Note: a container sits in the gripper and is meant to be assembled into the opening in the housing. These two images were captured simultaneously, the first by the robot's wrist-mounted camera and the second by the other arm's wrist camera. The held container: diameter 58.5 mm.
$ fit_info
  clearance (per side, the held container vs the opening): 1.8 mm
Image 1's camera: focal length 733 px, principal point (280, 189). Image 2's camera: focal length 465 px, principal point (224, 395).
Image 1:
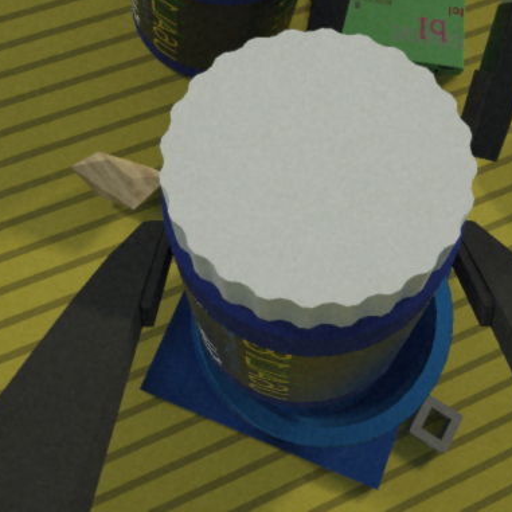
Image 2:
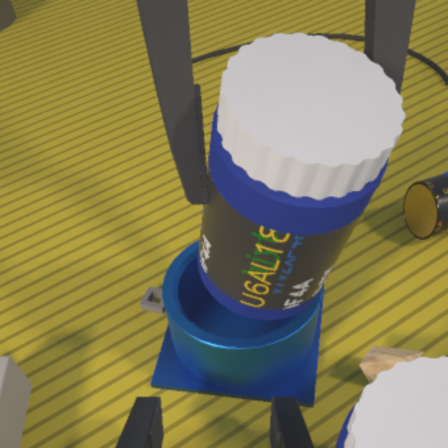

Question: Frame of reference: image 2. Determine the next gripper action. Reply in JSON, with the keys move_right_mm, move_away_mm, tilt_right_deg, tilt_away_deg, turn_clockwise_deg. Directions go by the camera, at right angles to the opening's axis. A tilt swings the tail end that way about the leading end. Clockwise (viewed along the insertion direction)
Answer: {"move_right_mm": -9.0, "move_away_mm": -1.2, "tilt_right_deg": -10, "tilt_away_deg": 9, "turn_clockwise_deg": 0}
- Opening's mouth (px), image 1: (327, 308)
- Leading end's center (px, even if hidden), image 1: (301, 300)
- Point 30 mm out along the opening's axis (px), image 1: (351, 295)
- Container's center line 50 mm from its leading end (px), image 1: (309, 228)
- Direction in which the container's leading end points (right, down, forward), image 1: [-0.01, 0.45, 0.90]
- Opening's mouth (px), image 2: (241, 283)
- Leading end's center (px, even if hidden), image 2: (260, 266)
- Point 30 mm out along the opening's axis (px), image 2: (240, 232)
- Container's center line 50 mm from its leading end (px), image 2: (287, 181)
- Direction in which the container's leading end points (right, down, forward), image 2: [-0.12, 0.36, 0.93]
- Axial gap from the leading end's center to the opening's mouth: 9.3 mm
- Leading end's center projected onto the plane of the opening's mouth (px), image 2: (260, 281)
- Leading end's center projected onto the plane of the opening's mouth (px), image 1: (296, 304)
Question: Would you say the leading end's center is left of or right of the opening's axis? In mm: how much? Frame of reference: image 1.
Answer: Left, 9.1 mm
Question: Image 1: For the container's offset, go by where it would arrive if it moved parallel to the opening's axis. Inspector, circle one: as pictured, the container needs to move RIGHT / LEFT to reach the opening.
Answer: Right
